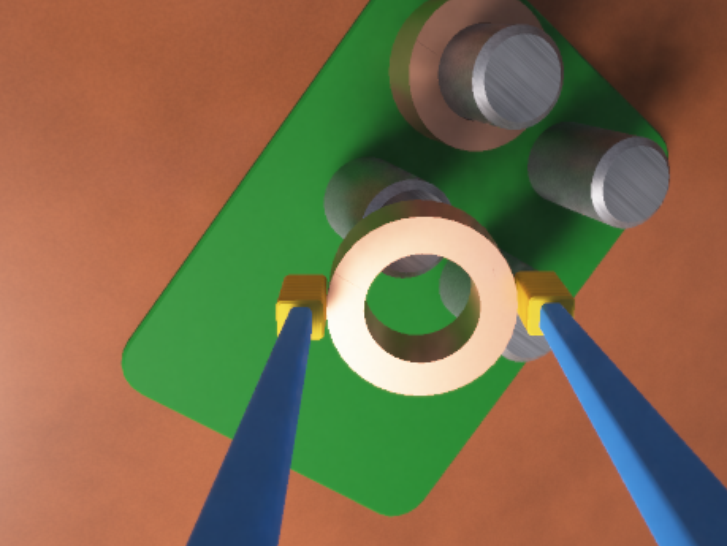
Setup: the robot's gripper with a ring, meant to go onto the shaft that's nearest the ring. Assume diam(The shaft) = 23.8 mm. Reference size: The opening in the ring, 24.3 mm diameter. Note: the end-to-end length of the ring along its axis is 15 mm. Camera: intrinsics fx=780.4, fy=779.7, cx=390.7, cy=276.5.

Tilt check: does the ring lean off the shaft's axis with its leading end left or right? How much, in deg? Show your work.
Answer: Leading end at [417, 285]
10 mm back along its center line: [420, 300]
If it were straight, that would be at [434, 299]
The difference has a component of 13.2 px left
At about 4.38 px/mm, that's 13.2 / 4.38 = 3.0 mm
Its back end leans asin(3.0 / 10) = 17° that way, so its leading end points right
=> Right, 17 degrees
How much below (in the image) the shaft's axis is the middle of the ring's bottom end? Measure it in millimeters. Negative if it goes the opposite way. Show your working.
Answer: Leading end at [417, 285], shaft at [411, 231]
Gap along the axis ≈ 8.4 mm
Pushed straight on, it lands at [404, 274]
Its miss has a component of 41.7 px down in the image
Scale that way ≈ 4.11 px/mm
Offset = 41.7 / 4.11 = 10.1 mm
=> 10.1
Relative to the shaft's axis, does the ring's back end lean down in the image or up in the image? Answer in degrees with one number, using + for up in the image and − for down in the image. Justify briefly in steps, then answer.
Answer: Leading end at [417, 285]
10 mm back along its center line: [420, 300]
If it were straight, that would be at [434, 299]
The difference has a component of 0.3 px down in the image
At about 4.4 px/mm, that's 0.3 / 4.4 = 0.1 mm
Its back end leans asin(0.1 / 10) = 1° that way, so its leading end points up in the image
=> -1
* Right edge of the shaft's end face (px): [450, 228]
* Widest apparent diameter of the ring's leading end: 176 px
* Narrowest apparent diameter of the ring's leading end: 164 px
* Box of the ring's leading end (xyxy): [329, 199, 504, 365]
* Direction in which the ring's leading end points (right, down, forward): [-0.03, -0.32, 0.95]
